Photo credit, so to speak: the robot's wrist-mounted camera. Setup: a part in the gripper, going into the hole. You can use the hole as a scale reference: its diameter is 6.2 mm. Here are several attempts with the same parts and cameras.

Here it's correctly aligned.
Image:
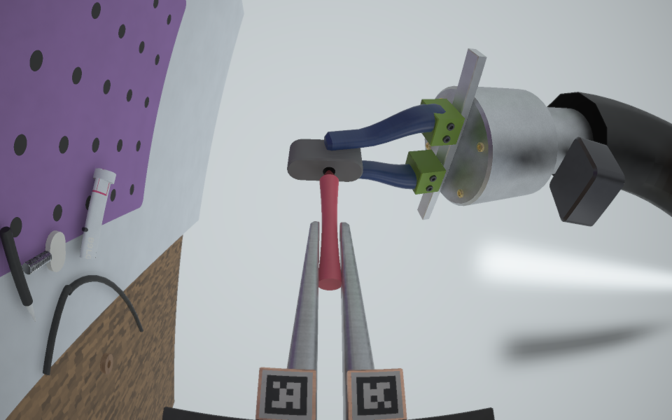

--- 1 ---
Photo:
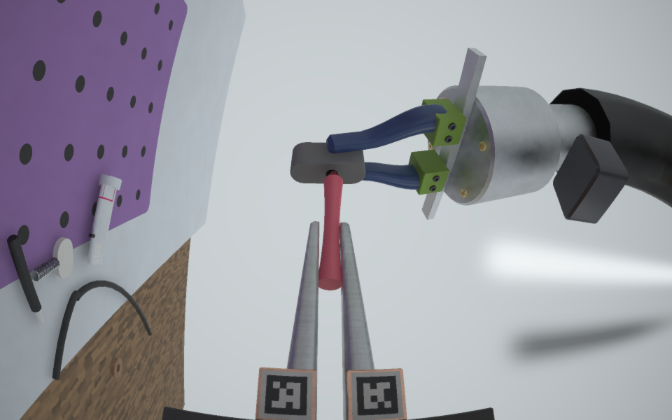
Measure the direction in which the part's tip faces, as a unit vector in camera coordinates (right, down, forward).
[0.04, -0.73, 0.69]

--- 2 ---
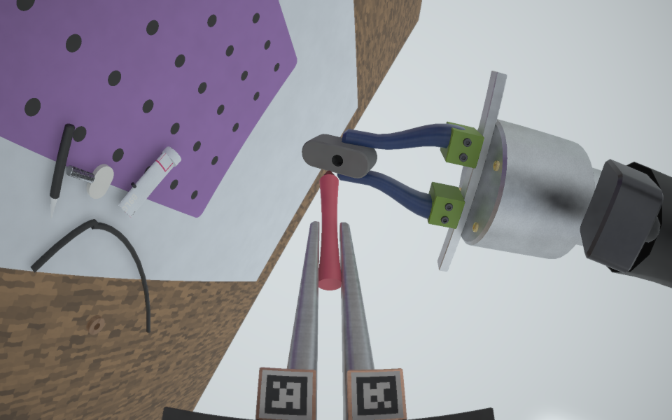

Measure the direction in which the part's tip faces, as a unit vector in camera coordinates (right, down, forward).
[0.00, -0.73, 0.68]

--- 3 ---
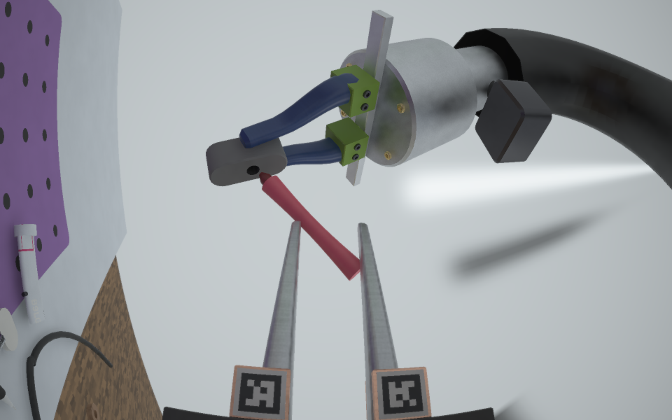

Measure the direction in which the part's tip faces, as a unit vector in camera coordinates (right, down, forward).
[-0.68, -0.66, 0.31]

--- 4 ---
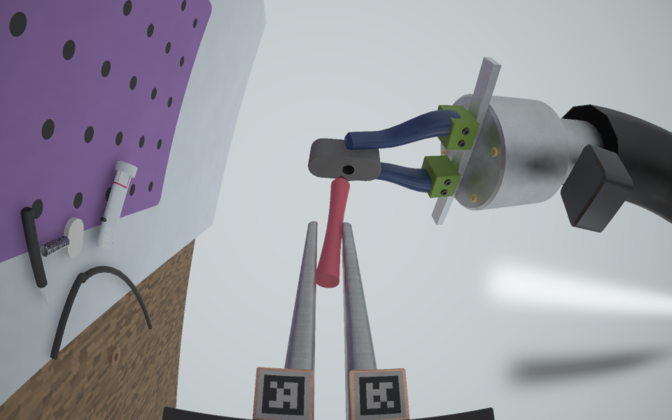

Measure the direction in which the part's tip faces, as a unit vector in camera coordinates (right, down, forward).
[0.12, -0.66, 0.74]

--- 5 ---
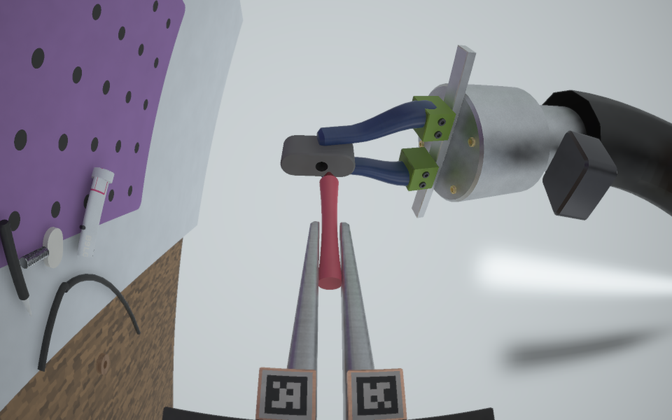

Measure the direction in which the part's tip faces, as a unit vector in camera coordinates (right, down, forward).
[0.00, -0.71, 0.70]

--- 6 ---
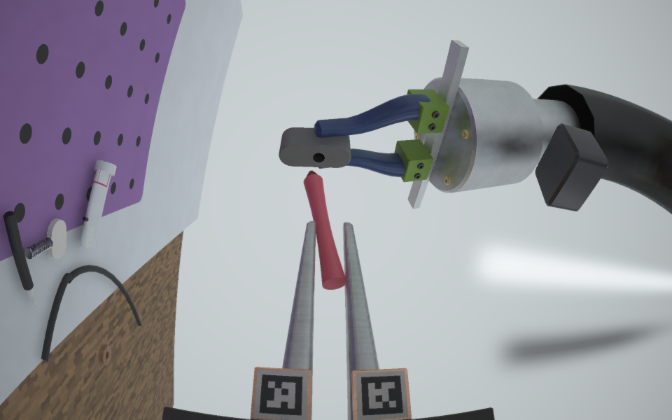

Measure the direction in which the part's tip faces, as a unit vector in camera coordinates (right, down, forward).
[-0.17, -0.73, 0.67]
